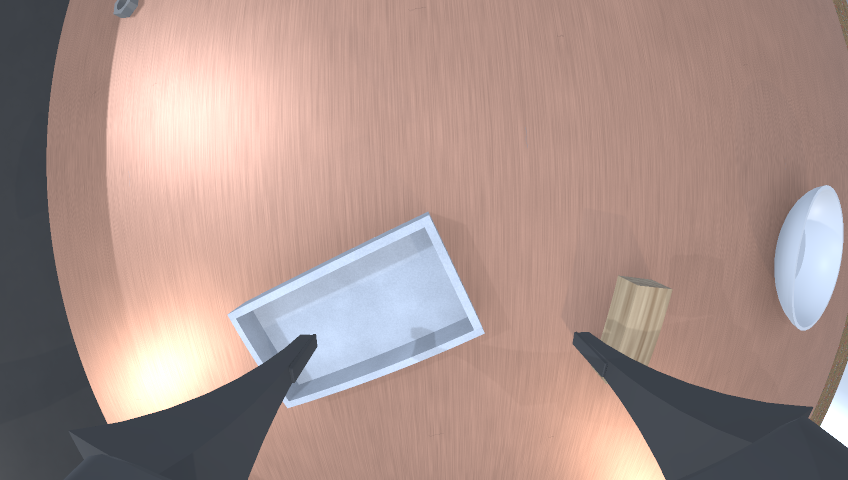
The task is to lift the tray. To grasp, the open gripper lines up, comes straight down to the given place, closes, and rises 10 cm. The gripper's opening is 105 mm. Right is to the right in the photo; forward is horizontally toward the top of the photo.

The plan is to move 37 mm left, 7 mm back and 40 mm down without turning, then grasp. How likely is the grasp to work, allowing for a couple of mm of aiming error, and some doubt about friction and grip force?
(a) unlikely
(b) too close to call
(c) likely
a
